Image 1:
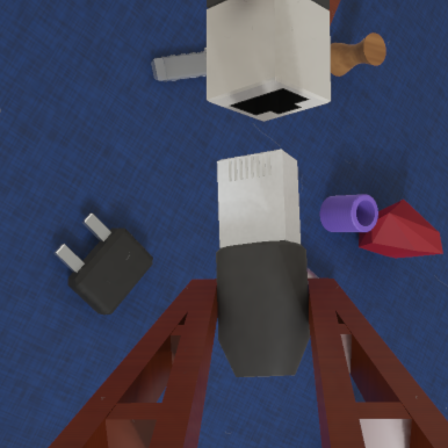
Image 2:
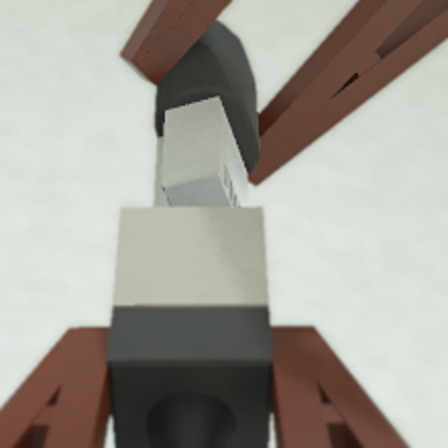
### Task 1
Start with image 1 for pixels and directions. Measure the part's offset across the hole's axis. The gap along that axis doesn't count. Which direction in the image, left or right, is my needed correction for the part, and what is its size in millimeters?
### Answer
Right, 2.0 mm
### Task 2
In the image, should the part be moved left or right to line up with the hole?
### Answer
Right
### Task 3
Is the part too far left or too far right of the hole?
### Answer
left
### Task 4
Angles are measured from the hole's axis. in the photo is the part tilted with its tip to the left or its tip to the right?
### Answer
left
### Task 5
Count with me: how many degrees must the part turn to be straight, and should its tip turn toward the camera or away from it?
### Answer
2 degrees, toward the camera.
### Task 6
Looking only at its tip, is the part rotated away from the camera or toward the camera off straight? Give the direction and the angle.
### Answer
Away from the camera, 2°
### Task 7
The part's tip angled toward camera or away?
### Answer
away
